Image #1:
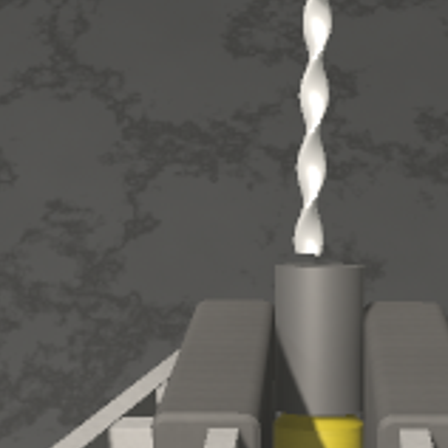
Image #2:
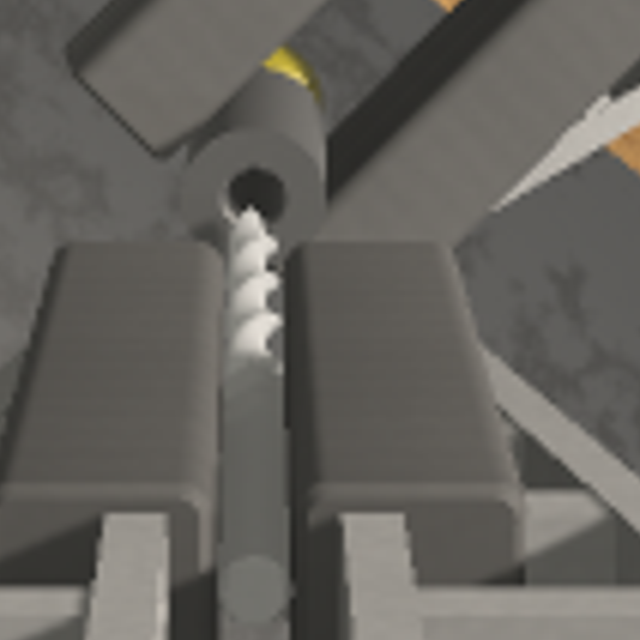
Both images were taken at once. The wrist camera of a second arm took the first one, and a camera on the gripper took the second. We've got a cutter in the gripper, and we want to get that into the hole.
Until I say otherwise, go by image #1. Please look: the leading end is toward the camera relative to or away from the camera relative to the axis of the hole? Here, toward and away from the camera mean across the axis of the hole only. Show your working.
Image #1: leading end at (307, 253), hole at (319, 265)
Image #2: leading end at (253, 231), hole at (253, 198)
Let g be the gap along the axis, d the offset away from image #1's camera, and s the offset to the right in image #1
s ≈ -1.3 mm
In image #1 it looks 1.4 mm out along the axis: 1.0 g + 0.04 d = 1.4
In image #2 it looks 2.2 mm out along the axis: 0.32 g + 0.7 d - 0.64 s = 2.2
Solving: g = 1.3 mm, d = 1.3 mm
Answer: away
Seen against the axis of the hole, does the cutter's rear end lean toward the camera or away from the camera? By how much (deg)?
3 degrees toward
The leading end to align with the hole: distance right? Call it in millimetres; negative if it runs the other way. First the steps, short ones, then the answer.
Leading end at (307, 253), hole at (319, 265)
Gap along the axis ≈ 1.3 mm
Pushed straight in, it lands at (307, 264)
Its miss has a component of 12.0 px left
Scale that way ≈ 8.9 px/mm
Offset = 12.0 / 8.9 = 1.3 mm
Answer: 1.3
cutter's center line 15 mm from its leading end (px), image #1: (313, 121)
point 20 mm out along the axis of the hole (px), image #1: (321, 88)
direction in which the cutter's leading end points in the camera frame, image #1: [-0.04, 1.00, -0.01]
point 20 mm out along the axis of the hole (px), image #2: (248, 303)
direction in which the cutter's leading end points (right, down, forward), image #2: [0.01, -0.15, 0.99]
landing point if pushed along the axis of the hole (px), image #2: (253, 225)
